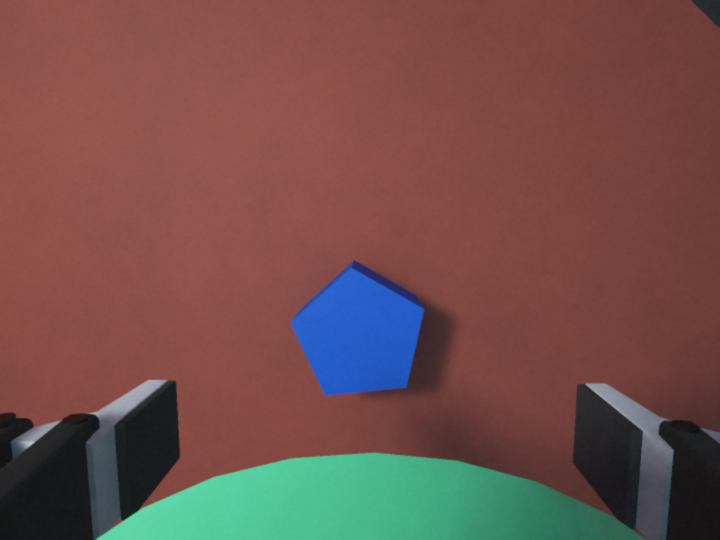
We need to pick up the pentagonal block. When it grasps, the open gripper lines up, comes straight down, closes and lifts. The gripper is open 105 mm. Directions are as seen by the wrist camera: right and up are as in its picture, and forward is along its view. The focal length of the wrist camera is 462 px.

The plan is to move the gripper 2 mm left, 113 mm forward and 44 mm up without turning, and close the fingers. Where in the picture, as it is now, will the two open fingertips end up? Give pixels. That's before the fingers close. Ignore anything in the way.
(260, 262) and (465, 263)

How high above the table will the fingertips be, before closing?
22 mm

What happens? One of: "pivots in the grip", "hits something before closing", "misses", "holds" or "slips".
slips
